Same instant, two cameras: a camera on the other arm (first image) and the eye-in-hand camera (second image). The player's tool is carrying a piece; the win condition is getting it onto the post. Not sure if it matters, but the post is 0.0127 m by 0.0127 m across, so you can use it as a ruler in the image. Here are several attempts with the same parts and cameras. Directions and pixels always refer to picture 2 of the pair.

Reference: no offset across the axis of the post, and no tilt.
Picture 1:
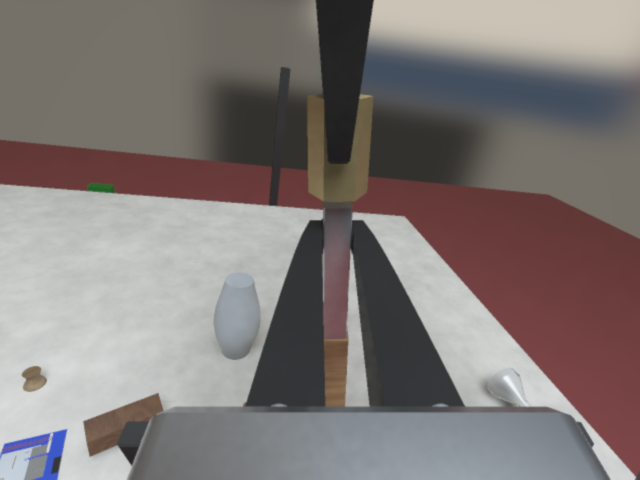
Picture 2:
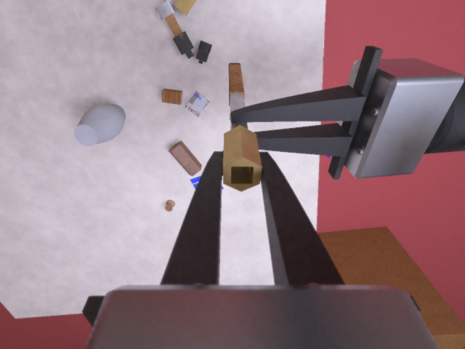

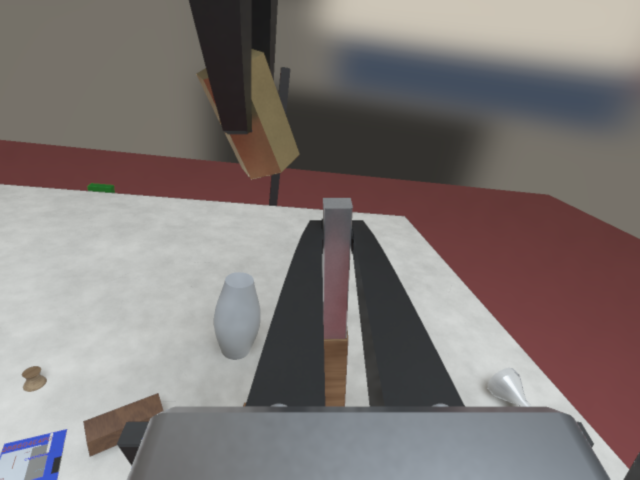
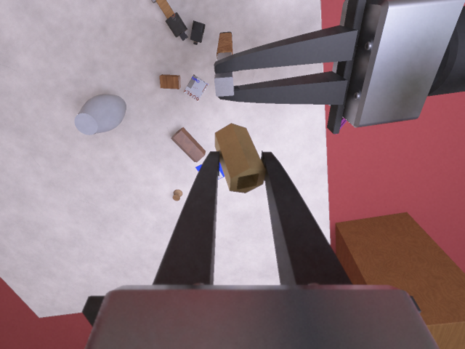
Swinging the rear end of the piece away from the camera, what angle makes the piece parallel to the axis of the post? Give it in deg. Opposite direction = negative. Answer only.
-15
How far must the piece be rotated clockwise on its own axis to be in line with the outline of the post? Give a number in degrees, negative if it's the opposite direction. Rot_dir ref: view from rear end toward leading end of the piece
-5

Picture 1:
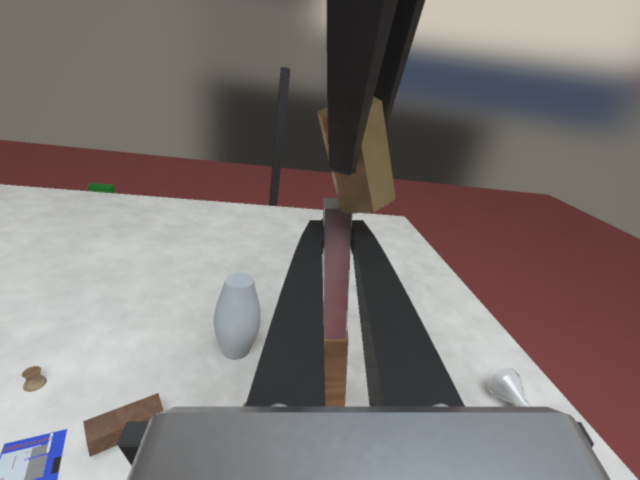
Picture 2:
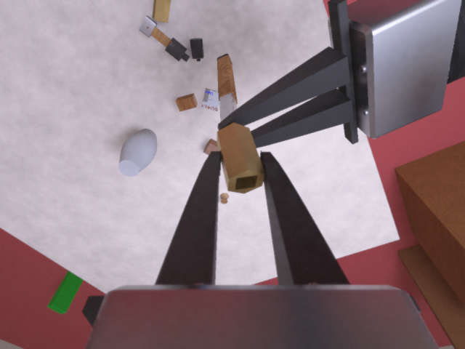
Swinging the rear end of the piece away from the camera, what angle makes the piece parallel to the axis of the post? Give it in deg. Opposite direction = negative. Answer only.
-12
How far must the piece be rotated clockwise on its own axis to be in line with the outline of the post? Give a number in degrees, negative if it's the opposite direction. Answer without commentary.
-23

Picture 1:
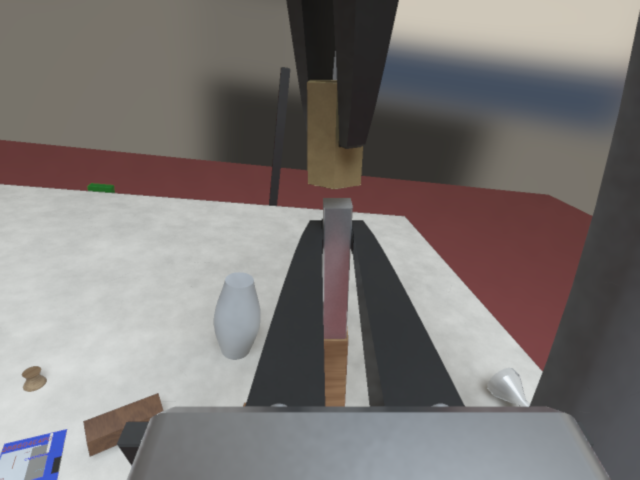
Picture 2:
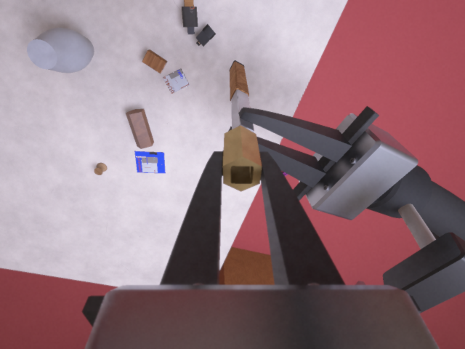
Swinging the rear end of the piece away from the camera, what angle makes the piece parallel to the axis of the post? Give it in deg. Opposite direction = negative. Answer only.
1
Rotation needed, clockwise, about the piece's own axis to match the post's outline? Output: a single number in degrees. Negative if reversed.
27
